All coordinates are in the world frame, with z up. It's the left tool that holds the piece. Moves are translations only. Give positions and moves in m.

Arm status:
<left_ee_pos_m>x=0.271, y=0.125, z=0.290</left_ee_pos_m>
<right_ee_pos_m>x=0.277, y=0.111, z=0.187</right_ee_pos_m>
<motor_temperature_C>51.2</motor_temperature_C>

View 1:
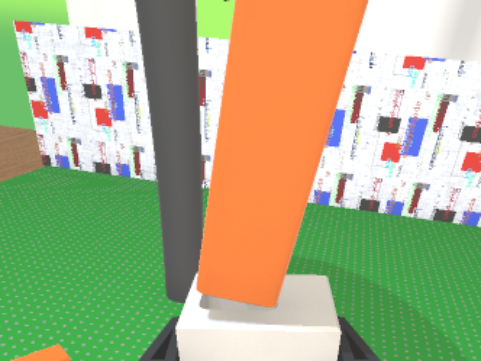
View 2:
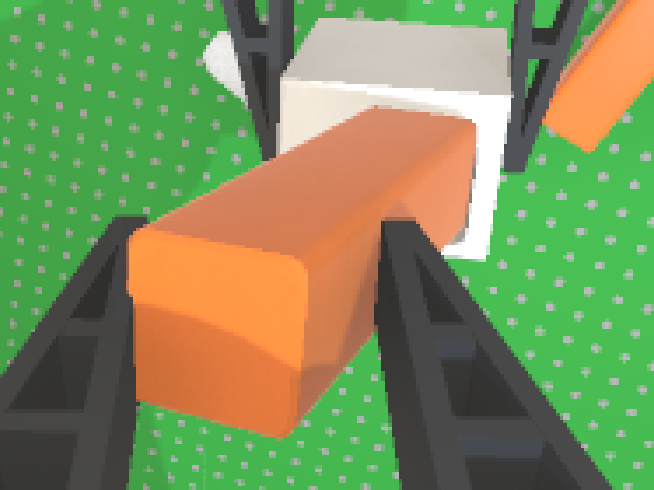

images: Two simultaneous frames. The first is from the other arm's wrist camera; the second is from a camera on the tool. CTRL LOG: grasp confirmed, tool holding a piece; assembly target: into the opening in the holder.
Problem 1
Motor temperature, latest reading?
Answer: 51.2 C
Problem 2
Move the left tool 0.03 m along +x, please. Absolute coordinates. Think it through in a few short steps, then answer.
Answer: Now at x=0.271, y=0.125, z=0.290
Move by x=0.030, y=0.000, z=0.000
x: 0.271 + 0.030 = 0.301
y: 0.125 + 0.000 = 0.125
z: 0.290 + 0.000 = 0.290
Answer: x=0.301, y=0.125, z=0.290
